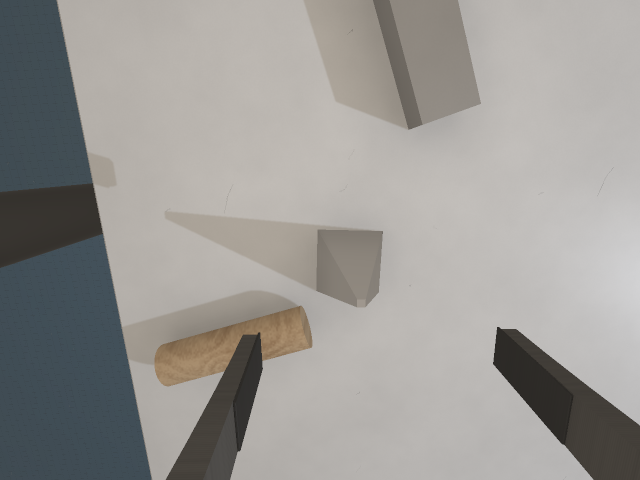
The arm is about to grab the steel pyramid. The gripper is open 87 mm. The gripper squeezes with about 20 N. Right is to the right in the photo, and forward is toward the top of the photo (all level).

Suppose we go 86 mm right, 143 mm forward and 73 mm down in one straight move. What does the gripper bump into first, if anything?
Nothing
